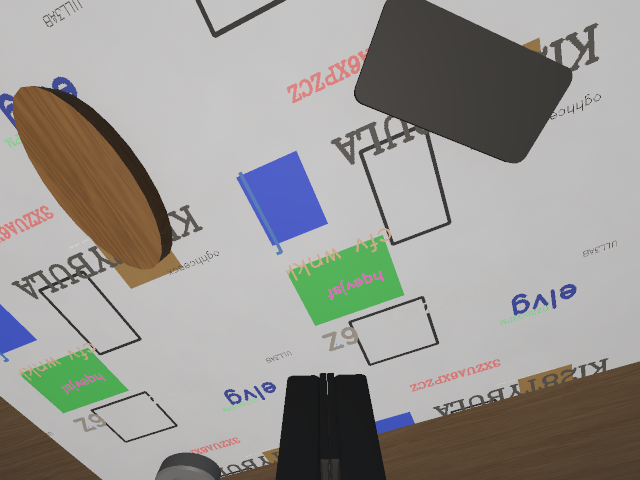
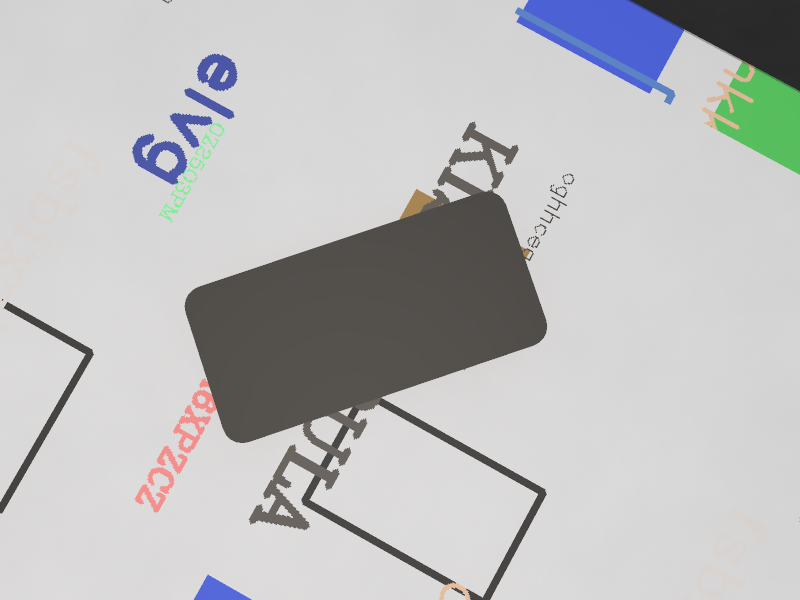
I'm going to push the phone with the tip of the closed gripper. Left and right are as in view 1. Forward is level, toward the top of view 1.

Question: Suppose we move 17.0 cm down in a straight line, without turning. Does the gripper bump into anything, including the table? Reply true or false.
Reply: false
